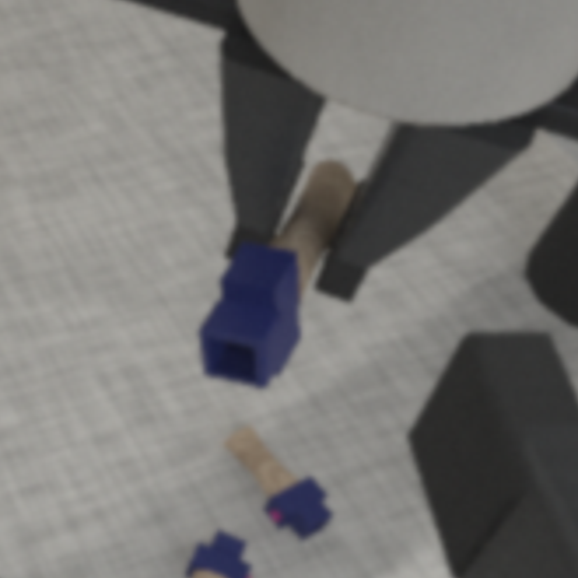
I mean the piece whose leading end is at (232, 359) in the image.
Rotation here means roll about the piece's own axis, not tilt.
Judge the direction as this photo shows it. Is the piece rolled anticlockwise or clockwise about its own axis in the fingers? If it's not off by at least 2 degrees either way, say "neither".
anticlockwise
